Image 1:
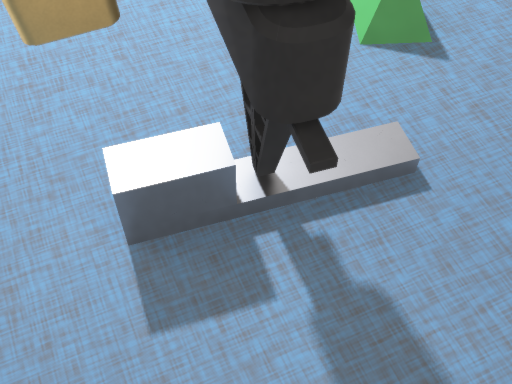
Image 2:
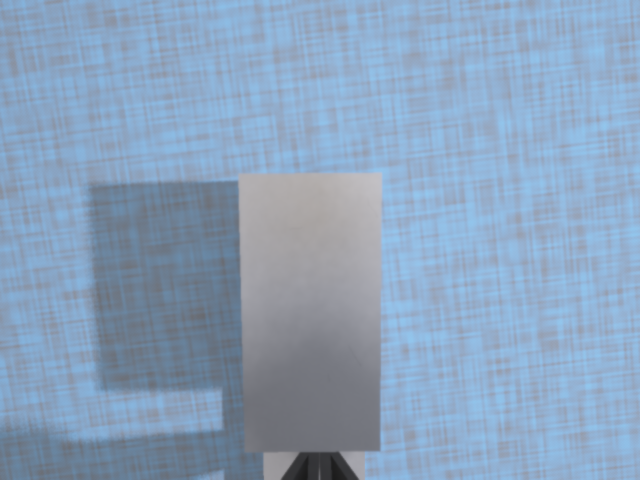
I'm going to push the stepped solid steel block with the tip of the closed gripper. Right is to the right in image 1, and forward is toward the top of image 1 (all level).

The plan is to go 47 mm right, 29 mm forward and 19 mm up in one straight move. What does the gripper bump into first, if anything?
Nothing
